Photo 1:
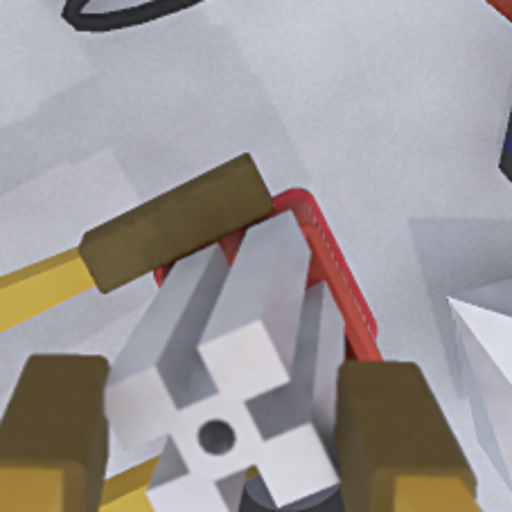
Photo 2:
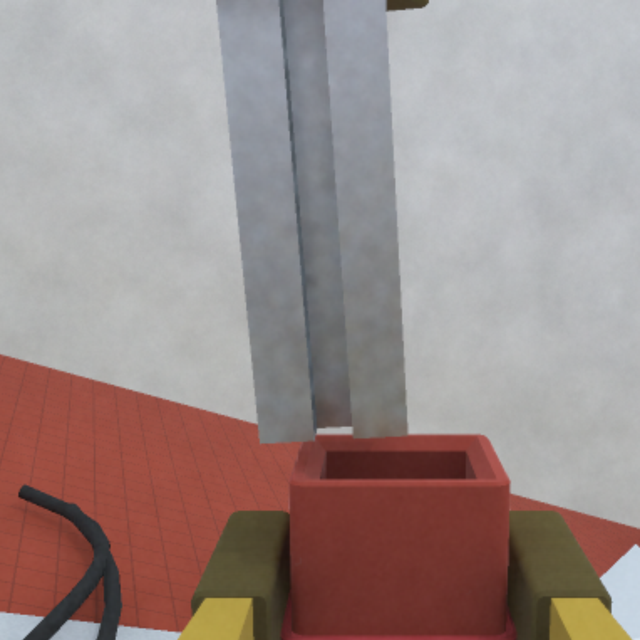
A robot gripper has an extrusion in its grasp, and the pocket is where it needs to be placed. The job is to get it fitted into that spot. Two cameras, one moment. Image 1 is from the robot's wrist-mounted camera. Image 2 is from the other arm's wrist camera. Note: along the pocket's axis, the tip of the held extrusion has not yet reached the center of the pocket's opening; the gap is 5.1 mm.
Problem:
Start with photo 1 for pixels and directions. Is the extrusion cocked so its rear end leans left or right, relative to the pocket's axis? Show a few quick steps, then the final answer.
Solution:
Tip at (260, 291)
50 mm back along its center line: (232, 386)
If it were straight, that would be at (275, 391)
The difference has a component of 42.4 px left
At about 8.2 px/mm, that's 42.4 / 8.2 = 5.2 mm
Its rear end leans asin(5.2 / 50) = 6° that way, so its tip points right
Answer: Left
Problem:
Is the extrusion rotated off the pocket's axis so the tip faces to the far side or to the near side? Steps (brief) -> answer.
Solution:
Tip at (260, 291)
50 mm back along its center line: (232, 386)
If it were straight, that would be at (275, 391)
The difference has a component of 11.6 px to the near side
At about 7.78 px/mm, that's 11.6 / 7.78 = 1.5 mm
Its rear end leans asin(1.5 / 50) = 2° that way, so its tip points to the far side
Answer: Far side
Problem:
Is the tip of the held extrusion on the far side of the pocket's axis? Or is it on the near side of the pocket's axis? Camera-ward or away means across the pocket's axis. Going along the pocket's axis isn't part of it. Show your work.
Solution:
Photo 1: tip at (260, 291), pocket at (271, 335)
Photo 2: tip at (337, 418), pocket at (397, 455)
Let g be the gap along the axis, d the offset away from photo 1's camera, and s the offset to the right in photo 1
s ≈ -0.7 mm
In photo 1 it looks -7.1 mm out along the axis: 0.28 g + 0.96 d + 0.01 s = -7.1
In photo 2 it looks 5.4 mm out along the axis: 0.97 g - 0.07 d + 0.23 s = 5.4
Solving: g = 5.1 mm, d = -8.9 mm
Answer: Near side
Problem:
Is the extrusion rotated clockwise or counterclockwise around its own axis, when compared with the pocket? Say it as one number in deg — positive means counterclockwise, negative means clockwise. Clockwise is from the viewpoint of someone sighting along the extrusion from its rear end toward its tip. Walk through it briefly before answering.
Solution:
Across its tip, its midline runs from (204, 316) to (317, 266)
Matched to the pocket, that would run from (204, 317) to (317, 265)
So it's rolled about 1° clockwise
Answer: -1
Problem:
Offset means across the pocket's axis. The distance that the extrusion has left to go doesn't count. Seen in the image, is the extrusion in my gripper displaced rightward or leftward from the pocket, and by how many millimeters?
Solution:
Leftward, 0.7 mm
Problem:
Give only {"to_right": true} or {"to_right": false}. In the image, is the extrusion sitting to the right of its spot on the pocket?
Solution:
{"to_right": false}
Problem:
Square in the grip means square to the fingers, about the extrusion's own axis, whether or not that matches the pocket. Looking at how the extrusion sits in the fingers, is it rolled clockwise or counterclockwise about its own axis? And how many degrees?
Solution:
27° counterclockwise
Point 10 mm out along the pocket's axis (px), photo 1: (274, 352)
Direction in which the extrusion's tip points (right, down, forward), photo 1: [0.11, -0.22, 0.97]
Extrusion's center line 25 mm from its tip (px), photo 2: (324, 242)
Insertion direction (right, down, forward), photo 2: [0.00, 0.98, 0.21]
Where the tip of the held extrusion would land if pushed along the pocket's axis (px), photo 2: (337, 452)
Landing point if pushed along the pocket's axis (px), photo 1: (259, 284)
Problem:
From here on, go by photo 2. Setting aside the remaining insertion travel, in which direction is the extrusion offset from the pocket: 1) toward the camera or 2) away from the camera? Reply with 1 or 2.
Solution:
2
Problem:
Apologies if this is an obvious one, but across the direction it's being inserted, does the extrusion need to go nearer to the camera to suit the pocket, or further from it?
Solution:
nearer
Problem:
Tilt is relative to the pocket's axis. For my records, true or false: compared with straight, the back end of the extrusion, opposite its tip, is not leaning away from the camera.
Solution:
True
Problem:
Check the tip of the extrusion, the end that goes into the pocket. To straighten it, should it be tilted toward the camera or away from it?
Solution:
Toward the camera
